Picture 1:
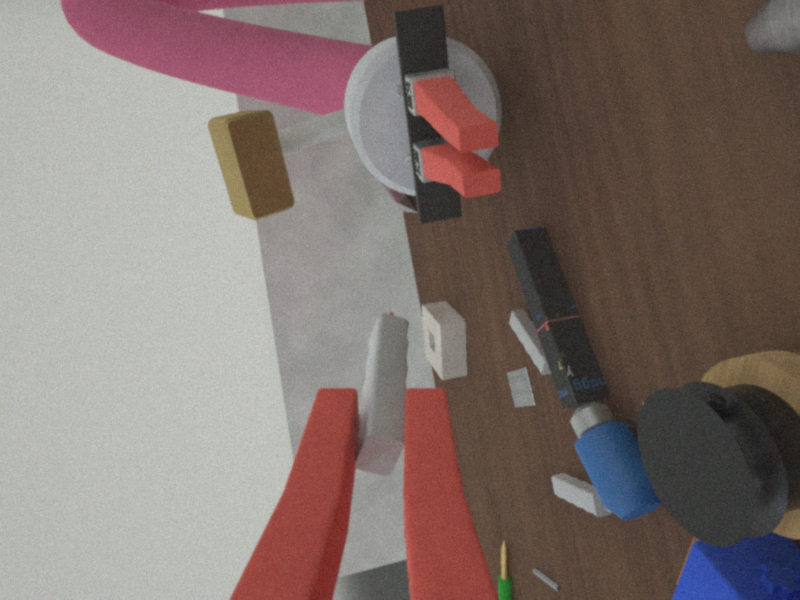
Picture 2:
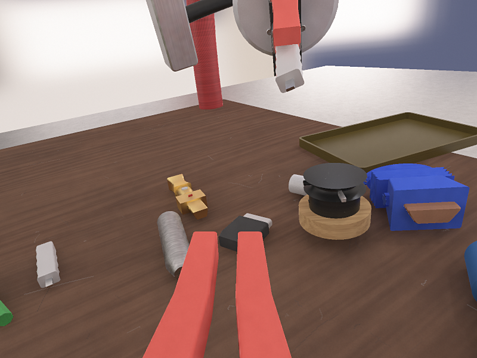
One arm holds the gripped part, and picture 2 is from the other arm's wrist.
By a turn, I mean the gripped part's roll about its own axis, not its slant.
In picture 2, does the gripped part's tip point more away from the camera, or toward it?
toward
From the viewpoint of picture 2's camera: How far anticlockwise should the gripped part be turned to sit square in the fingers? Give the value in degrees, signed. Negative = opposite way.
-19
